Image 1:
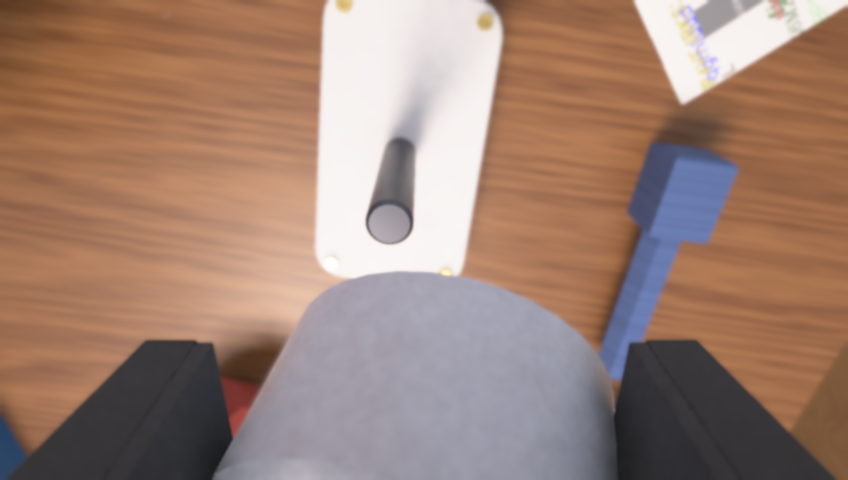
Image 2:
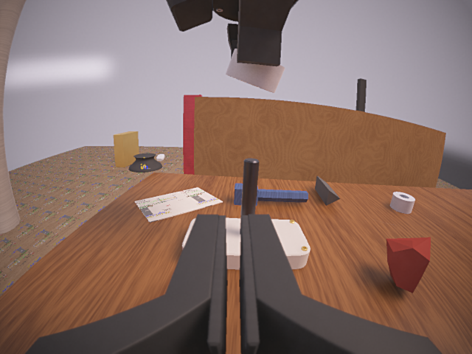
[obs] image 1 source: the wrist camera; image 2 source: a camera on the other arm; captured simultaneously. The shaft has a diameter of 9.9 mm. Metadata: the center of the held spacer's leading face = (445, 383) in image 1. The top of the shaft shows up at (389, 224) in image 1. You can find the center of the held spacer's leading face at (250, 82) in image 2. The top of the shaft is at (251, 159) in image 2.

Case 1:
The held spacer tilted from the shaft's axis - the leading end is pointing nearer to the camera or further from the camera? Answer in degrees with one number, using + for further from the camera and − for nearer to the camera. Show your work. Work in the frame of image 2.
If it were straight, the held spacer would be seen about 98° from end-on
It's seen about 87° from end-on
Its tail end leans 98 - 87 = 11° nearer to the camera, so its leading end points further from the camera
Final answer: 11

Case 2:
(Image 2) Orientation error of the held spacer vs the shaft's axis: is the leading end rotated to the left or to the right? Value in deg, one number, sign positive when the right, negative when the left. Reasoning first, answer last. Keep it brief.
Leading end at (250, 82)
10 mm back along its center line: (255, 68)
If it were straight, that would be at (250, 68)
The difference has a component of 5.0 px to the right
At about 1.56 px/mm, that's 5.0 / 1.56 = 3.2 mm
Its tail end leans asin(3.2 / 10) = 19° that way, so its leading end points to the left
Final answer: -19

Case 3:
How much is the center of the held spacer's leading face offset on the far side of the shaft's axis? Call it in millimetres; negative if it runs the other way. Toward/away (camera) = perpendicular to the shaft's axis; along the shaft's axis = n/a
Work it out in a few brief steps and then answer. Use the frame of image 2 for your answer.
Image 2: leading end at (250, 82), shaft at (251, 159)
Image 1: leading end at (445, 383), shaft at (389, 224)
Let g be the gap along the axis, d the offset away from image 2's camera, and s the offset to the right in image 2
s ≈ -3.4 mm
In image 2 it looks 49.8 mm out along the axis: 0.98 g + 0.22 d = 49.8
In image 1 it looks 8.5 mm across the axis (right is positive): 1.0 d - 0.02 s = 8.5
Solving: g = 48.9 mm, d = 8.4 mm
Final answer: 8.4

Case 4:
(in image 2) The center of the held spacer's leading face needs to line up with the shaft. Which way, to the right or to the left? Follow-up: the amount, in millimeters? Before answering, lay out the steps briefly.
Leading end at (250, 82), shaft at (251, 159)
Gap along the axis ≈ 49.2 mm
Pushed straight on, it lands at (246, 156)
Its miss has a component of 5.3 px to the left
Scale that way ≈ 1.53 px/mm
Offset = 5.3 / 1.53 = 3.5 mm
Final answer: right, 3.5 mm
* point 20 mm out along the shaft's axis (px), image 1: (382, 271)
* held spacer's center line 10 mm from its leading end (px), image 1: (423, 474)
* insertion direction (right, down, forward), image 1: [0.00, -0.42, 0.91]
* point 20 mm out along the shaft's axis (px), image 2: (253, 128)
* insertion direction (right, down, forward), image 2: [-0.04, 0.96, 0.29]
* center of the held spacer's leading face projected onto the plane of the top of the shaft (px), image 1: (434, 215)
